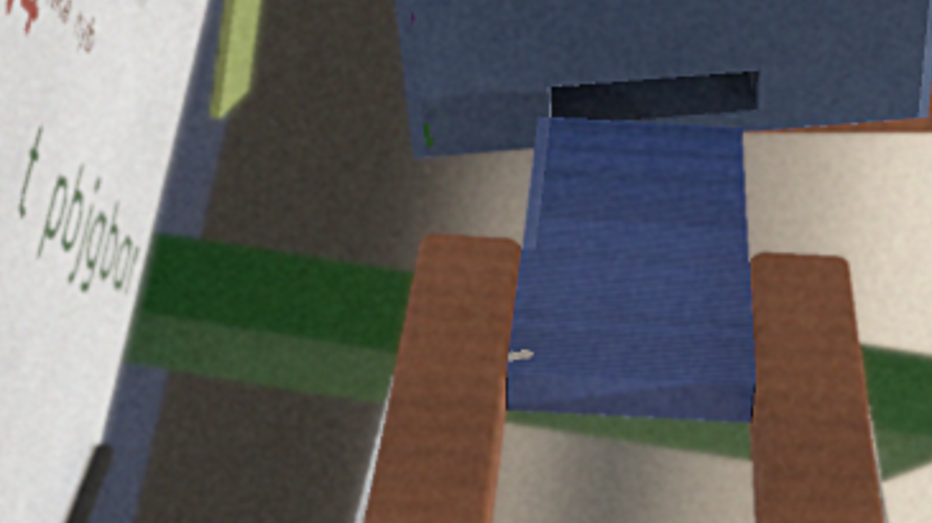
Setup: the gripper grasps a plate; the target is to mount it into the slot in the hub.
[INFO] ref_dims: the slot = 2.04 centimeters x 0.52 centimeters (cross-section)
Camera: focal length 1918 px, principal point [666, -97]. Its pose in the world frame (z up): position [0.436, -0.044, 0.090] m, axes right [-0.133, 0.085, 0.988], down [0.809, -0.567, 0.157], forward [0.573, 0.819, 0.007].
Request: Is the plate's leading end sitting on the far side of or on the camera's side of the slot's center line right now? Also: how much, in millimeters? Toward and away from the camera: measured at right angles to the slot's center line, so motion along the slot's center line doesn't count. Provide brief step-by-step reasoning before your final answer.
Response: Tip at [639, 138], slot at [654, 100]
Gap along the axis ≈ 7.6 mm
Pushed straight in, it lands at [631, 85]
Its miss has a component of 17.9 px towards the camera
Scale that way ≈ 7.61 px/mm
Offset = 17.9 / 7.61 = 2.4 mm
Answer: 2.4 mm to the camera's side
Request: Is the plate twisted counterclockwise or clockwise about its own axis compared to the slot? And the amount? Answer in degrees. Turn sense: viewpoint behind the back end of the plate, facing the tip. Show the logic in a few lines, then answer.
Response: Across its tip, its midline runs from [537, 133] to [741, 144]
Matched to the slot, that would run from [537, 139] to [741, 138]
So it's rolled about 4° clockwise
Answer: 4° clockwise
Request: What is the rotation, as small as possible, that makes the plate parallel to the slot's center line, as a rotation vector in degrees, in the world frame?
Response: [-8, 2, 9]
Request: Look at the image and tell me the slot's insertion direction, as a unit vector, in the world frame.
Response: [0.00, 0.98, -0.20]
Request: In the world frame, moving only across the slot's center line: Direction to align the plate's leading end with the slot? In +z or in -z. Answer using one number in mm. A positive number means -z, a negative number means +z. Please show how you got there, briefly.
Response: Move right ≈ 2.0 mm, along [-0.24, 0.19, 0.95]
Move away from the camera ≈ 2.4 mm, along [0.97, 0.05, 0.23]
z: 2.0 × 0.95 + 2.4 × 0.23 = 2.5 mm
Answer: -2.5
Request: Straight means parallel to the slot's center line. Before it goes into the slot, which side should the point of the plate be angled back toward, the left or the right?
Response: It should be angled back toward the left.
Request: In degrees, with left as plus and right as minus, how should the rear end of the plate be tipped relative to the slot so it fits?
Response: -6°
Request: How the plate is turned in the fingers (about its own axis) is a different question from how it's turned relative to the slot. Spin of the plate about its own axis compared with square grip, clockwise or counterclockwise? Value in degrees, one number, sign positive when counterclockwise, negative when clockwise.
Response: 0
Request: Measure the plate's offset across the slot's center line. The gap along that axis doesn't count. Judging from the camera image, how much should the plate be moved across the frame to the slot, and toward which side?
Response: 2.0 mm toward the right
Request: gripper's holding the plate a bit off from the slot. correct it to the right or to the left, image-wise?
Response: to the right
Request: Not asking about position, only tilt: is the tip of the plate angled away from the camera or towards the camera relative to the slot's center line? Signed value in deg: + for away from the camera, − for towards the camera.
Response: +11
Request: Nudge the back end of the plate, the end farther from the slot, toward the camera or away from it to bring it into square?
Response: Away from it
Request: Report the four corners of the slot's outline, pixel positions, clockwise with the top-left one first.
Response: [550, 88], [758, 72], [757, 111], [552, 127]
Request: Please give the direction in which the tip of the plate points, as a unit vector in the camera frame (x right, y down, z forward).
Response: [0.01, -0.44, 0.90]
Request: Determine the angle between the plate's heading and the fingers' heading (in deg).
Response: 0
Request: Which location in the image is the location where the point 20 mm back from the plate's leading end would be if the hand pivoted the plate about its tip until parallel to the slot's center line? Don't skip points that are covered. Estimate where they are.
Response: [662, 298]
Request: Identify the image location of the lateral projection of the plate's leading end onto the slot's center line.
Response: [663, 153]
